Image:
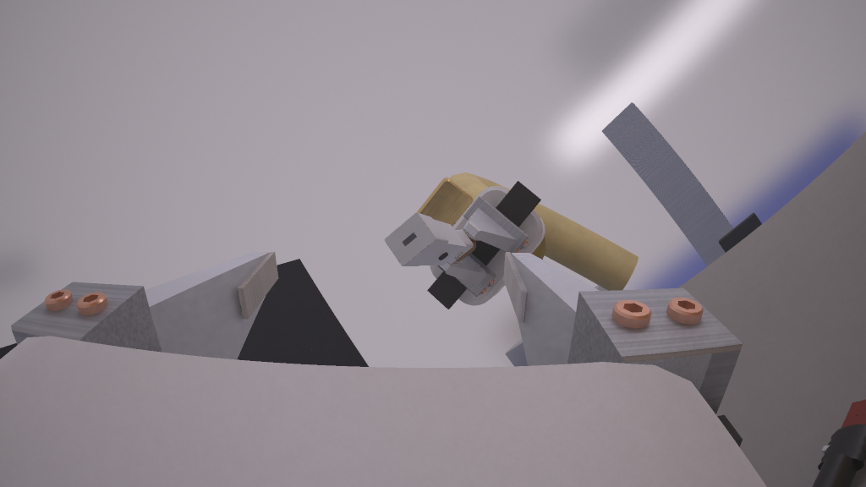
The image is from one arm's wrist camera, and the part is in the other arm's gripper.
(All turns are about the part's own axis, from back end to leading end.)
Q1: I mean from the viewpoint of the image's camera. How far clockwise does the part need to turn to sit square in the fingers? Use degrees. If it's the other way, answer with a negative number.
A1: -12
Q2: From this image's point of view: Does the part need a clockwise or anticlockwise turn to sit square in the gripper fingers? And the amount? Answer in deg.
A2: Anticlockwise, 12 degrees
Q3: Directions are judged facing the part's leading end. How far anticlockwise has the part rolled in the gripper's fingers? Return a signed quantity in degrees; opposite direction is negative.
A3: -12
